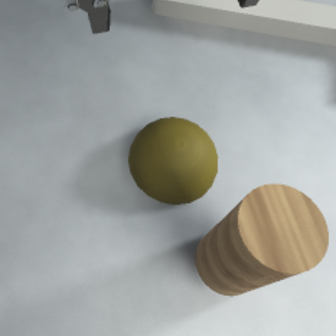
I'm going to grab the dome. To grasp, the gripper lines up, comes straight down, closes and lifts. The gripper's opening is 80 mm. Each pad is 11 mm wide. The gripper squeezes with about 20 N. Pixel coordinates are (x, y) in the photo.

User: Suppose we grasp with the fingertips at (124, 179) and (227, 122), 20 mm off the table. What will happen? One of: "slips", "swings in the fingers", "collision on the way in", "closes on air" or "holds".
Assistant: slips
